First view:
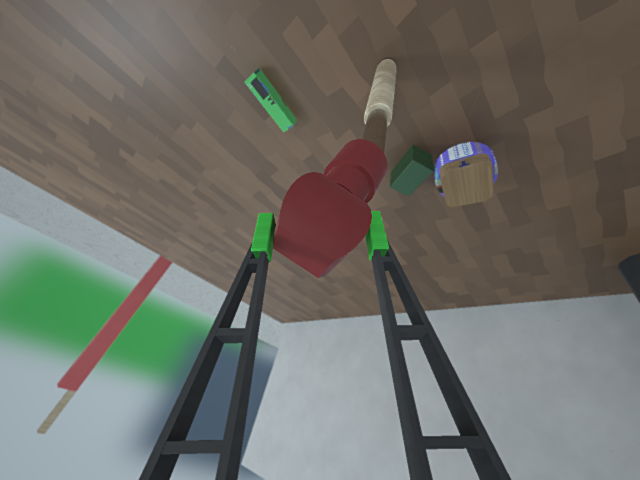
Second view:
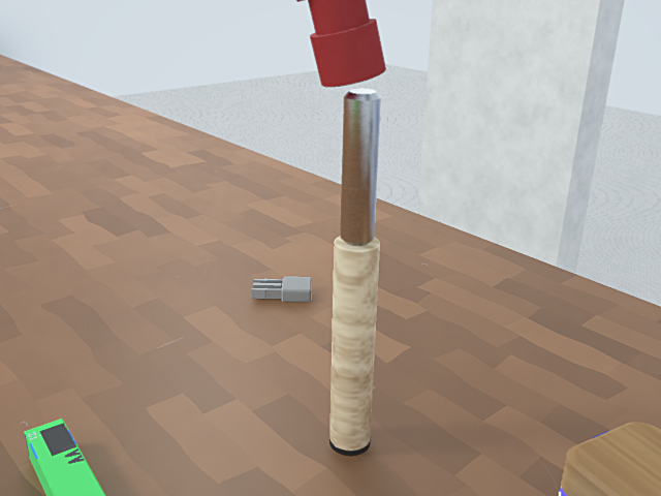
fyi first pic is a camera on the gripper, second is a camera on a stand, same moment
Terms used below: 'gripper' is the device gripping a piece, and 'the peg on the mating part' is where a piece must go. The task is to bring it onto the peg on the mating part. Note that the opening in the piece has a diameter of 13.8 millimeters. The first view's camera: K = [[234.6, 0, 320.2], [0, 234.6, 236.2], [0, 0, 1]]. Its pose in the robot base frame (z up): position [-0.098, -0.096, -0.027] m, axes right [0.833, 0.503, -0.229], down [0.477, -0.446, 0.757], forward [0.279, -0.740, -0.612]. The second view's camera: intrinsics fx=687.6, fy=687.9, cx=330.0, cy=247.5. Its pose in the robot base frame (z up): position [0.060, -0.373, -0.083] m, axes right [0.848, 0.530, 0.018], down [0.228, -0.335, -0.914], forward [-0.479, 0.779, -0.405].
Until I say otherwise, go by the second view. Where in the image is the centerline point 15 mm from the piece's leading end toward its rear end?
[344, 35]
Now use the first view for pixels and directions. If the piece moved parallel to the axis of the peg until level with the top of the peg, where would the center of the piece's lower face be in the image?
[363, 158]
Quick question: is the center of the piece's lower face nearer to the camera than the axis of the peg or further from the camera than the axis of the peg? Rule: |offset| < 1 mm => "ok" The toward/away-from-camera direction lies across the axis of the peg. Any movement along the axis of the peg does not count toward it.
Nearer
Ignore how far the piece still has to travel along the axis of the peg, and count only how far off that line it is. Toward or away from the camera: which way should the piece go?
Away from the camera
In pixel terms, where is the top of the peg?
[368, 169]
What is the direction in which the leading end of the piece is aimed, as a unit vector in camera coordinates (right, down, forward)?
[0.46, -0.70, 0.54]
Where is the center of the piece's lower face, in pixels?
[362, 163]
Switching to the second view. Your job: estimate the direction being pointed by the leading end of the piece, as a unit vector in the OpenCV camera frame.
[0.23, 0.88, 0.40]
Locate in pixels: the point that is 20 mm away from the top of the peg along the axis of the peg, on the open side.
[364, 33]
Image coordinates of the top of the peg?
[362, 91]
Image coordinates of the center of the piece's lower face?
[353, 77]
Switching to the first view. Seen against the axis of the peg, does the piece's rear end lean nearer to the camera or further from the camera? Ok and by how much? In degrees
Further, 1°
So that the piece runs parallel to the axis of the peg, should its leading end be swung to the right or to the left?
Left
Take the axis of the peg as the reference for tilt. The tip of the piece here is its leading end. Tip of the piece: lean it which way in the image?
Left
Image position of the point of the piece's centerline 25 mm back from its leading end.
[341, 194]
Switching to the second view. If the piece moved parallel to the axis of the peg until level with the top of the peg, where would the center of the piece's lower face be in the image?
[353, 87]
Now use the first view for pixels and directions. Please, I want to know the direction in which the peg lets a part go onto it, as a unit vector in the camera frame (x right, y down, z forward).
[0.23, -0.76, 0.61]
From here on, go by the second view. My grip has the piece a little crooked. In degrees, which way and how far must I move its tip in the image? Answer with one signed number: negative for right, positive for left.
14°
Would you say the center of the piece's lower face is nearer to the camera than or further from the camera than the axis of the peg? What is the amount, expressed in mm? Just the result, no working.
Further, 5.7 mm
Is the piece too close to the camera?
No.
